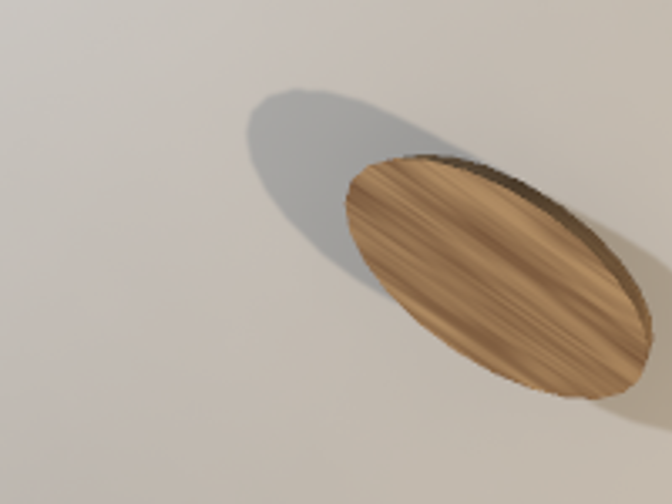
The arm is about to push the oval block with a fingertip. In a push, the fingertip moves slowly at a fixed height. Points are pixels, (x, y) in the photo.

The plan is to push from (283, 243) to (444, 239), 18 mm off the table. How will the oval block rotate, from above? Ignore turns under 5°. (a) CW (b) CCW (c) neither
a
